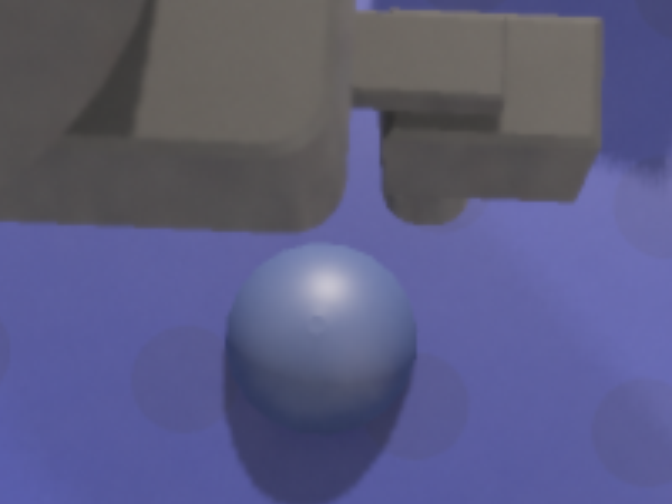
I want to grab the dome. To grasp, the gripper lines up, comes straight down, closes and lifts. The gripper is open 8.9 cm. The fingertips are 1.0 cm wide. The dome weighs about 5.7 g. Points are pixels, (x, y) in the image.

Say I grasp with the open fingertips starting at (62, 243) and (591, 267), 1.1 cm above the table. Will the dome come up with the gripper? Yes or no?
No
